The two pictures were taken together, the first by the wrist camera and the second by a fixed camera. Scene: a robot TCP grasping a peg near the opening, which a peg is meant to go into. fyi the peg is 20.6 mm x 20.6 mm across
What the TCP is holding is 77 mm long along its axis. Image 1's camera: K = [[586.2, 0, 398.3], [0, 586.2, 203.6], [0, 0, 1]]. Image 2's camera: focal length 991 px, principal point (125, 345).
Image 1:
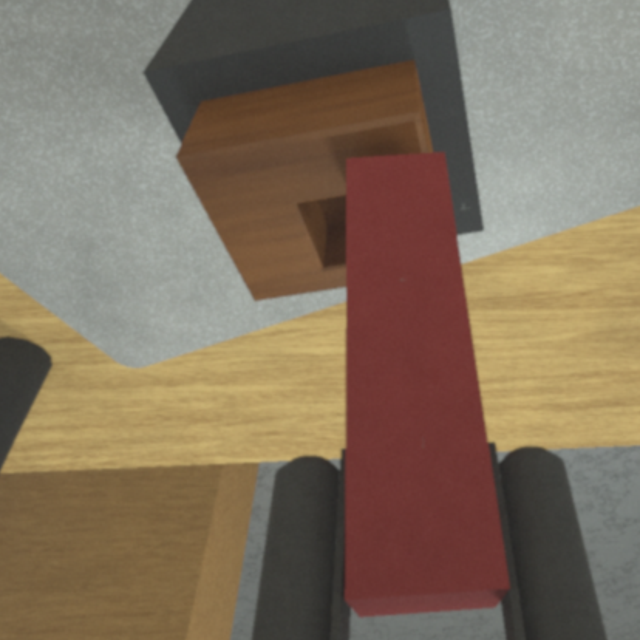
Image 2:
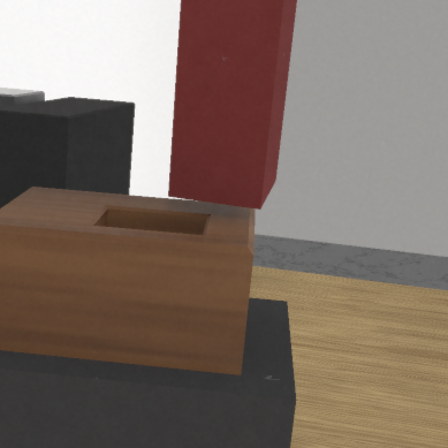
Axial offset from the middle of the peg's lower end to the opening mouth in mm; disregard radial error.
5.5 mm

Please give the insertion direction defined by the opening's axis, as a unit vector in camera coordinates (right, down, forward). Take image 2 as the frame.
[-0.06, 0.95, 0.31]

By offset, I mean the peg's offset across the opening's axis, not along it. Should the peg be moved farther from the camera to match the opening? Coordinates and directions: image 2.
No

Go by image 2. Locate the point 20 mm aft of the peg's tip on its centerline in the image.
(231, 100)

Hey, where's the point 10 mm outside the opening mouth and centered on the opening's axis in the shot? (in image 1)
(352, 260)

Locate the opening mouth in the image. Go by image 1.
(353, 231)

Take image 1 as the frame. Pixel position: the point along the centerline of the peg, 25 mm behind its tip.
(404, 282)

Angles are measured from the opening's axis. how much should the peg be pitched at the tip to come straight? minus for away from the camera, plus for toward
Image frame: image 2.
+10°

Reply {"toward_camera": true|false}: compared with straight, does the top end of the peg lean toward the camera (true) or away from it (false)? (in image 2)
{"toward_camera": true}

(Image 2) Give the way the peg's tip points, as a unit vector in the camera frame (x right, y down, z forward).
[-0.04, 0.88, 0.47]

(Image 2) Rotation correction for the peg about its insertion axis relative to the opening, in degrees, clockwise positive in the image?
-9

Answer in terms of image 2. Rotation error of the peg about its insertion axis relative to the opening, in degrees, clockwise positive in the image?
+9

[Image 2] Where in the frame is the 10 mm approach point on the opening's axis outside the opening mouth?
(155, 172)

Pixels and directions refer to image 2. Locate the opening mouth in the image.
(152, 219)

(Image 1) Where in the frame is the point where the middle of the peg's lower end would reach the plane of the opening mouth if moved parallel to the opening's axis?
(397, 172)

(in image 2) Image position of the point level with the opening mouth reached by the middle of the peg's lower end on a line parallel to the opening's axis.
(221, 212)

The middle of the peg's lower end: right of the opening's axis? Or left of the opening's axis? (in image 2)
Right

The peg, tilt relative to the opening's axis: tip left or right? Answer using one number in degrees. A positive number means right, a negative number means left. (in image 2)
1

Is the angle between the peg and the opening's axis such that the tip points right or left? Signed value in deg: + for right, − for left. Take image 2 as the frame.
1

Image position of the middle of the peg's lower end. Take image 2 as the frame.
(223, 188)

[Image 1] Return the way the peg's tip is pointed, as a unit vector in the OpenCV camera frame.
[-0.06, -0.76, 0.64]

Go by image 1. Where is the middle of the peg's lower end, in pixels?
(397, 187)
